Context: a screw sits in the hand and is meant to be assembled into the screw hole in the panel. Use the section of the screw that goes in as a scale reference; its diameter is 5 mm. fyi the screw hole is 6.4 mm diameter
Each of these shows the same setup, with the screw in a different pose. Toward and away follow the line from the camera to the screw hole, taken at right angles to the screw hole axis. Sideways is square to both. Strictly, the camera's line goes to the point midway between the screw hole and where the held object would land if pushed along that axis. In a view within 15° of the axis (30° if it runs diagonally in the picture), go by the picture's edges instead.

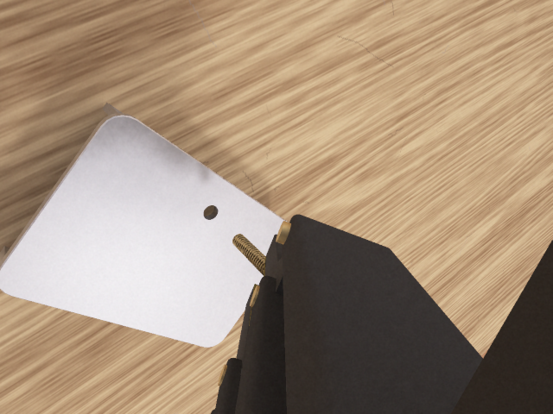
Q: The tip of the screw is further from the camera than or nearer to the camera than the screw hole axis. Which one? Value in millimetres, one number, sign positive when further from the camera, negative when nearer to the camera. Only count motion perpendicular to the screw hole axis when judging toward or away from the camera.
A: 0.1
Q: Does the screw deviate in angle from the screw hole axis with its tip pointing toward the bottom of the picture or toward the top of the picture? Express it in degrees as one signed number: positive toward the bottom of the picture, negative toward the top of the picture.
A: 0
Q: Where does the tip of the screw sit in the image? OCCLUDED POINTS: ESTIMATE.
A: (238, 239)
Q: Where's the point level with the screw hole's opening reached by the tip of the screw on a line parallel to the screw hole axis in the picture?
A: (211, 212)

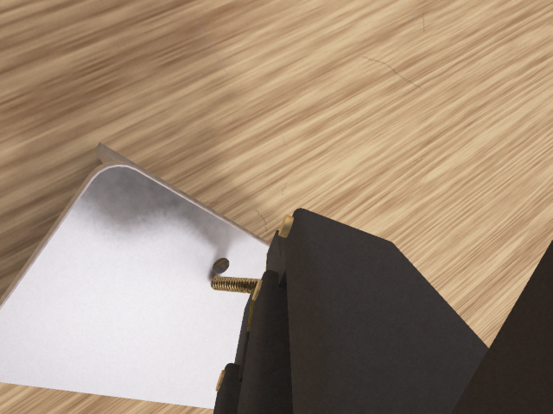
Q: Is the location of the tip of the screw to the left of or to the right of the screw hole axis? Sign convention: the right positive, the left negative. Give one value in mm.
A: -5.2
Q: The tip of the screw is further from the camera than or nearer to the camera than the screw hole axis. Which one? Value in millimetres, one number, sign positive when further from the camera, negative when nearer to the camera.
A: 3.3
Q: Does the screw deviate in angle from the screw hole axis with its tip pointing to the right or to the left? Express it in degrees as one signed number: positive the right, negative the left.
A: -31
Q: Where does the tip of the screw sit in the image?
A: (215, 283)
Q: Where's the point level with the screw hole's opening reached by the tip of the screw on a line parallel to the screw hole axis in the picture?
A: (213, 281)

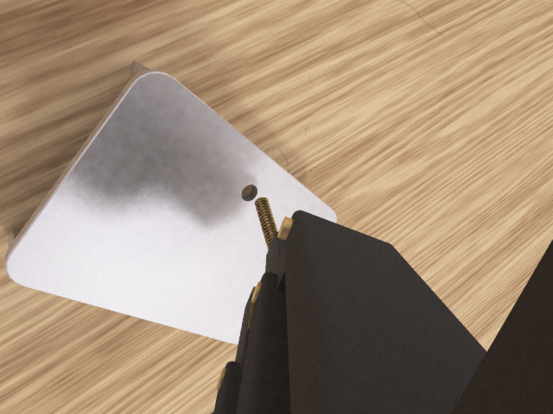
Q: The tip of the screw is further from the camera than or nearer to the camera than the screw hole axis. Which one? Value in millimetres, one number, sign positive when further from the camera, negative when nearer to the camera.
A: 1.2
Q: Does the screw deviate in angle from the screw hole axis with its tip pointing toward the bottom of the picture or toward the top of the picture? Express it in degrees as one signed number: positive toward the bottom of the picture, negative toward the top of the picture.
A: -28
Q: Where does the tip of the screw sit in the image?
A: (261, 200)
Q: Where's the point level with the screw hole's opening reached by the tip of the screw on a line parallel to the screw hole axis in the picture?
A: (252, 193)

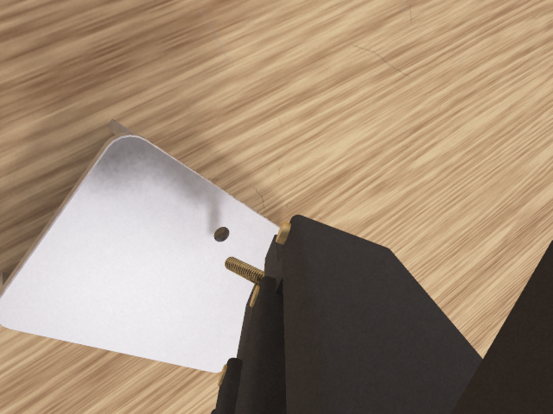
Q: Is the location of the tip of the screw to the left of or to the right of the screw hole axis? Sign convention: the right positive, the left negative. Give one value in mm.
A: -4.8
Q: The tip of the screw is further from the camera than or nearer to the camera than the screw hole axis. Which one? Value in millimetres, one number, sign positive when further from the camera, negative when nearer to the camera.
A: 3.2
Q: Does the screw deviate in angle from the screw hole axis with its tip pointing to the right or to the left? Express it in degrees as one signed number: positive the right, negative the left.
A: -13
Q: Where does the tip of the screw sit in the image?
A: (230, 262)
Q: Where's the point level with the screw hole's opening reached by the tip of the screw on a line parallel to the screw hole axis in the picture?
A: (216, 247)

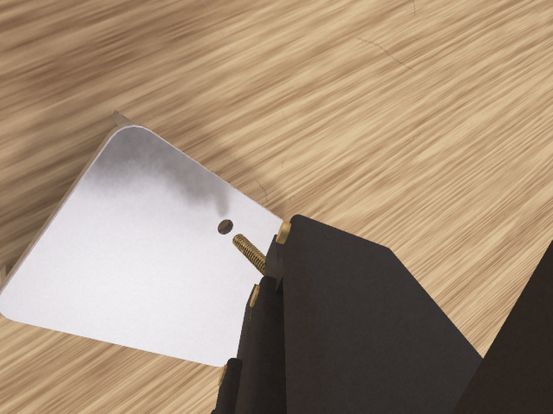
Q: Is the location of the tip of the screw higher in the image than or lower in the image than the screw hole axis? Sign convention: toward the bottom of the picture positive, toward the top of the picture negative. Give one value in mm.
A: 0.0
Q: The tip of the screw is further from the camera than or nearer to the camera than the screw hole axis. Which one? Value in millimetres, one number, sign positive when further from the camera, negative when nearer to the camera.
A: 0.0
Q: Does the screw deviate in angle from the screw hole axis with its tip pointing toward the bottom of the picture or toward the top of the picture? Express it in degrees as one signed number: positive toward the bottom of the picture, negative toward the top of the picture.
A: 0
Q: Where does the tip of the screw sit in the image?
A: (238, 239)
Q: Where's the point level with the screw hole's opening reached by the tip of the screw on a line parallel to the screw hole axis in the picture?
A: (225, 226)

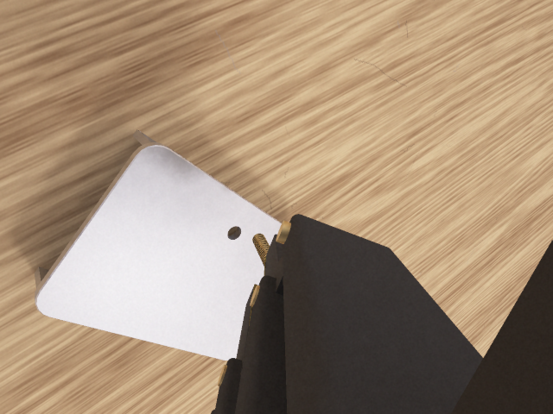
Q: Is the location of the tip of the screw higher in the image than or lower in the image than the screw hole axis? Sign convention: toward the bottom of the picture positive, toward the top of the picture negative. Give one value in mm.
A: -4.9
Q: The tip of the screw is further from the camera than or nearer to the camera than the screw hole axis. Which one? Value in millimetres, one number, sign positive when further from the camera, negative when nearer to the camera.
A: -6.3
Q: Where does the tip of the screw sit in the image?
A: (258, 238)
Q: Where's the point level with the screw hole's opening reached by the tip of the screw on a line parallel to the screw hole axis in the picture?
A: (234, 216)

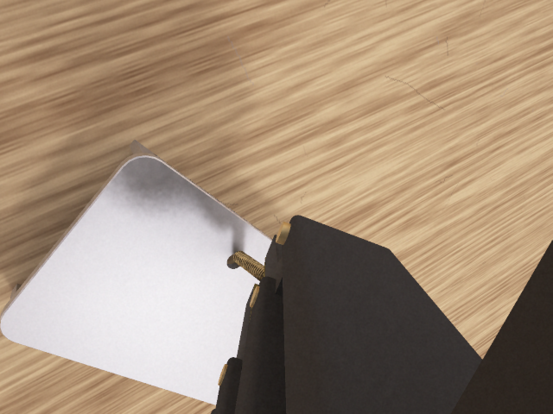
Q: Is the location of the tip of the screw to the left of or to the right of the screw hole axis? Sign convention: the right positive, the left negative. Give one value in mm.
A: 2.2
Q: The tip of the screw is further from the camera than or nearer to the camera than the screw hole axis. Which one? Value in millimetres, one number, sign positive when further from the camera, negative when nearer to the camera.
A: -1.1
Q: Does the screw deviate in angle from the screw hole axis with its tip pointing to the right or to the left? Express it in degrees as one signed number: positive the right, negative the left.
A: -9
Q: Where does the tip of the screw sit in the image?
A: (239, 256)
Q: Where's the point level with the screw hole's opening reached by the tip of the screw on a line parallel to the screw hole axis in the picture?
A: (238, 255)
